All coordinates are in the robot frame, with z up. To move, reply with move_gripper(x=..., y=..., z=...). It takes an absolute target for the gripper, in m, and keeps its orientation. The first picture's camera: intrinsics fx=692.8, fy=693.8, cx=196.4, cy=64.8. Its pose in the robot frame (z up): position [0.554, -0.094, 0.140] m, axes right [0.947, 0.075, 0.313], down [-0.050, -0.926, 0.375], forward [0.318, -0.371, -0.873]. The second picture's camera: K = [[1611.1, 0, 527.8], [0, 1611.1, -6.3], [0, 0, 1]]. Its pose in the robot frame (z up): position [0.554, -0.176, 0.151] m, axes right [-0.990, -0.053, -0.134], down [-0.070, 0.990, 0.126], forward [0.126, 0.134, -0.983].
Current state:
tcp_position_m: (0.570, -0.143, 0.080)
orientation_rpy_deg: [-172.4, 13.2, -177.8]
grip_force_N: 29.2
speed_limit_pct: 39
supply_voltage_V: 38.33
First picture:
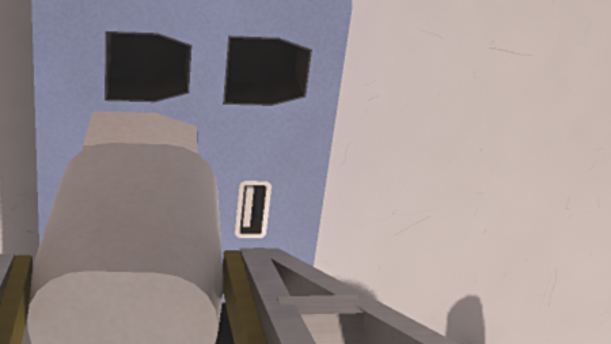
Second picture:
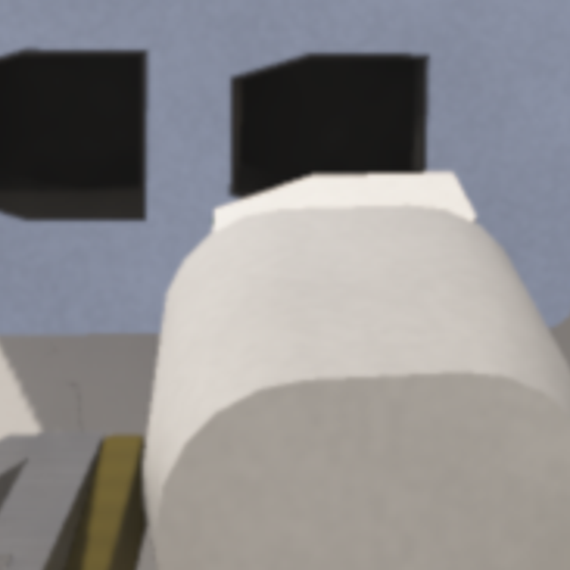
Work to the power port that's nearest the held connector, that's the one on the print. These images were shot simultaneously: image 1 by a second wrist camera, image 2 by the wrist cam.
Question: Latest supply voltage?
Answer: 38.33 V
